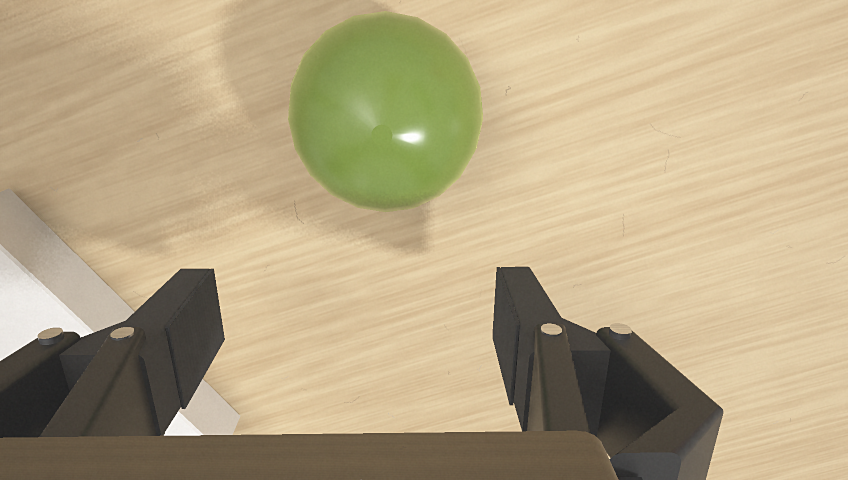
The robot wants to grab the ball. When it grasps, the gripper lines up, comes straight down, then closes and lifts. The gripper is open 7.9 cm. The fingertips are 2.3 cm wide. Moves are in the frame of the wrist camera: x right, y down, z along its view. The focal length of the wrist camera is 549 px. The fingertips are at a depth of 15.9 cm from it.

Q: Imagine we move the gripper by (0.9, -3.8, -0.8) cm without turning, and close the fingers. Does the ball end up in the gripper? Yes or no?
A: Yes

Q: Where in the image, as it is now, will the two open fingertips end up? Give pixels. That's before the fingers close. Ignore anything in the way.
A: (239, 167) and (529, 167)

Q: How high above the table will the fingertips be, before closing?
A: 3.3 cm

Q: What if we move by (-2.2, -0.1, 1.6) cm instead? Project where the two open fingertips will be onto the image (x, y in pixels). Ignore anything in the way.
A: (168, 294) and (419, 293)

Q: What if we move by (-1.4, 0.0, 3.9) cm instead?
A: (222, 292) and (442, 290)

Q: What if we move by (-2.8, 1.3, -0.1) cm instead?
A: (120, 352) and (397, 349)

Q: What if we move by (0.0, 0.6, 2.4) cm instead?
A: (246, 315) and (485, 314)

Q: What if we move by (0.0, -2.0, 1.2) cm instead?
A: (234, 234) and (489, 233)

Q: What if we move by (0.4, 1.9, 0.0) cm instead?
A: (235, 372) and (509, 369)

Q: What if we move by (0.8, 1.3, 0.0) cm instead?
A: (247, 350) and (521, 348)

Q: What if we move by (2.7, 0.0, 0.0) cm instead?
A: (315, 304) and (588, 303)
